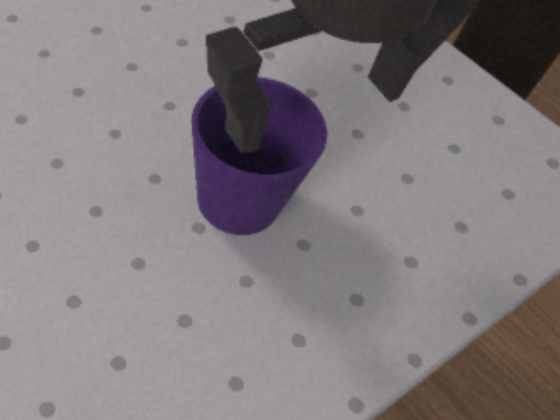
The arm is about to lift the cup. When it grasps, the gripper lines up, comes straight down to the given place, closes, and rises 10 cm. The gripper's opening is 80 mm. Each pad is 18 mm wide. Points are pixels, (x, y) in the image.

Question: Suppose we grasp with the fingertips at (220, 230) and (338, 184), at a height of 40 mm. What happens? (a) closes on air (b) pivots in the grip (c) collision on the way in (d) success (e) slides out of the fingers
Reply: e
